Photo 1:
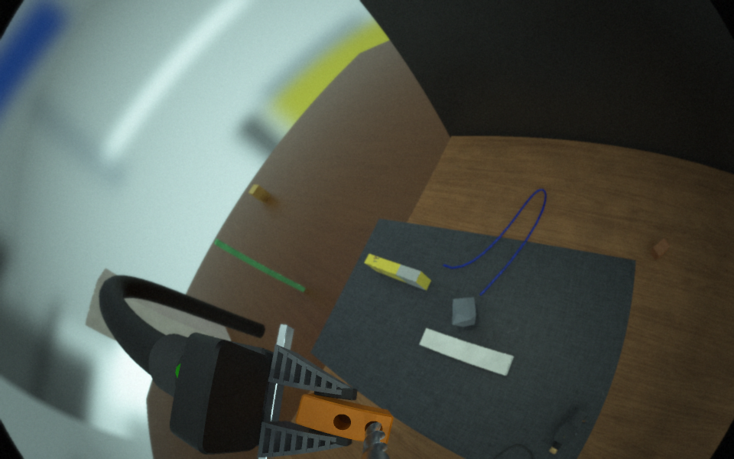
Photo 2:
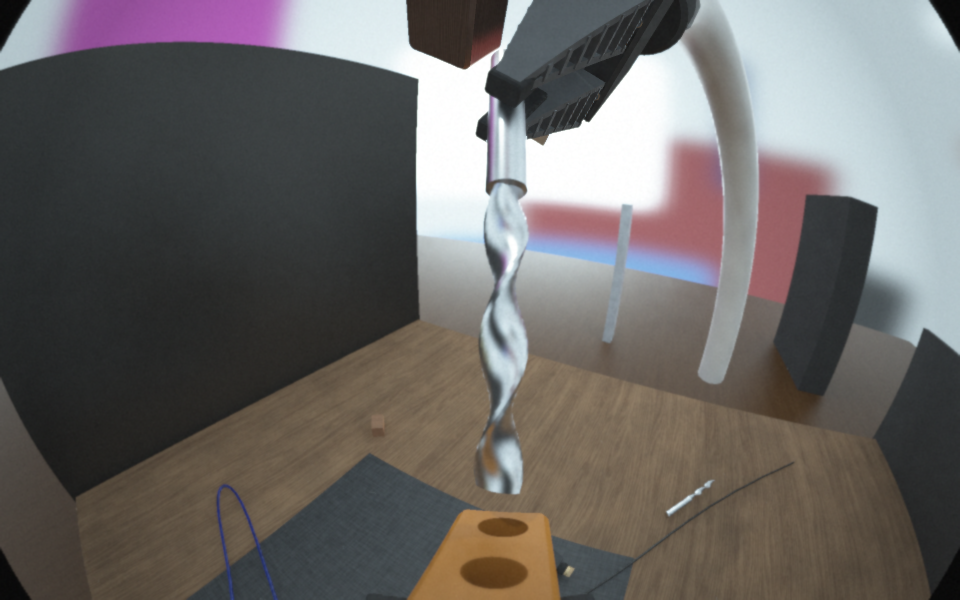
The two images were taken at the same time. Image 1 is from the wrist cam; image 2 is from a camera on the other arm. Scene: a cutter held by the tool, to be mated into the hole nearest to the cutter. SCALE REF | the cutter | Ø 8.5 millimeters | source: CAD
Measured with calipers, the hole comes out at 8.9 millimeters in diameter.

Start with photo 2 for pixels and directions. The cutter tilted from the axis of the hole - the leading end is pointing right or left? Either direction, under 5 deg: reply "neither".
neither
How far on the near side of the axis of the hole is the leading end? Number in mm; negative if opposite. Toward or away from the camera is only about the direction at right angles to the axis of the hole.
-0.3
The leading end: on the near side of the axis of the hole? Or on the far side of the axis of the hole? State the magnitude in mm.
Far side, 0.3 mm
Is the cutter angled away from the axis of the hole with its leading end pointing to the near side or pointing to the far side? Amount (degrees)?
Far side, 1 deg
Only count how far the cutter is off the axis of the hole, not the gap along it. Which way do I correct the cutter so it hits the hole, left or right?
right
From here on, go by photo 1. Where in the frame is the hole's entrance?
(373, 429)
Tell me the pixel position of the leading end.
(374, 429)
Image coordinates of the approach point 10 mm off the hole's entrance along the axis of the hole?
(374, 432)
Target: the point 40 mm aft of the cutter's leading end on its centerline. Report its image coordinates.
(375, 449)
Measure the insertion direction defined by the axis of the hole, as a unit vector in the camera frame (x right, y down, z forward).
[0.00, 0.56, 0.83]
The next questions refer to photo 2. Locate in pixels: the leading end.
(497, 488)
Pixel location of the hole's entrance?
(502, 526)
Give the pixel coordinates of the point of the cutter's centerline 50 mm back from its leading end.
(506, 213)
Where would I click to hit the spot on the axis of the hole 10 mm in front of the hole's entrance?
(505, 475)
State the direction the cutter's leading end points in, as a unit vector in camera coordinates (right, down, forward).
[-0.04, 0.97, -0.22]
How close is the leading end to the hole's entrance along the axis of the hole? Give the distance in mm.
7.4 mm
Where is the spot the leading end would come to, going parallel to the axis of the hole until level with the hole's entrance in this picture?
(495, 526)
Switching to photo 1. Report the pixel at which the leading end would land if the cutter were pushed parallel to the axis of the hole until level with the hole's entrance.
(374, 426)
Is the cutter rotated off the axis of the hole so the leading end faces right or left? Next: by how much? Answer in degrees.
Right, 1 deg
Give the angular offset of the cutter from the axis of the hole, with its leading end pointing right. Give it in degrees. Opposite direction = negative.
1
